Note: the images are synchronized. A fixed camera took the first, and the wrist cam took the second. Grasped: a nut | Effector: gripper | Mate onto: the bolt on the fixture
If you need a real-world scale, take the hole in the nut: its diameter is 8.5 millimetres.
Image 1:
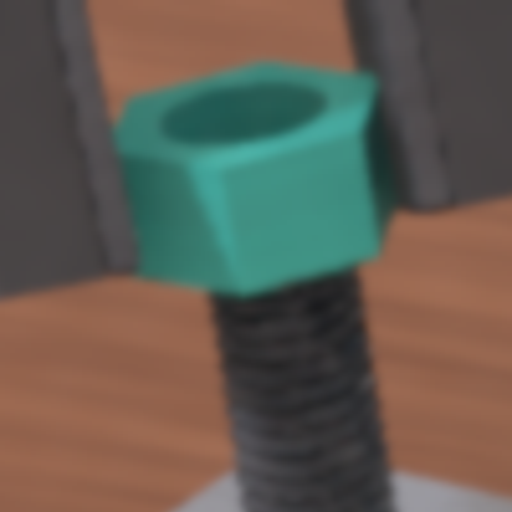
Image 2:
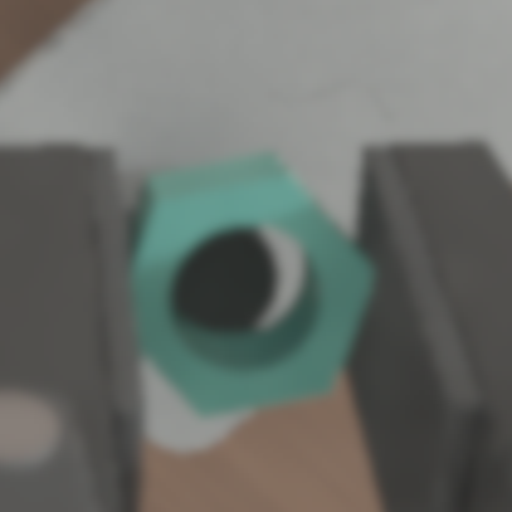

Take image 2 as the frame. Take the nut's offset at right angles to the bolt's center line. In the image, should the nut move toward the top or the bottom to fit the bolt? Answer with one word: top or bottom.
bottom
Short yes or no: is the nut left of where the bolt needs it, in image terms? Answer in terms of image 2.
No
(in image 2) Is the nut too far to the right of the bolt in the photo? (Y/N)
Y
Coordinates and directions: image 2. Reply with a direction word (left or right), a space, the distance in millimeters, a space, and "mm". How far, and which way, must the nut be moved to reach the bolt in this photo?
left 0.7 mm
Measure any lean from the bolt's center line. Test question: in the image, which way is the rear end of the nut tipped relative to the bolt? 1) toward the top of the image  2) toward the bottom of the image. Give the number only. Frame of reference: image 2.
2
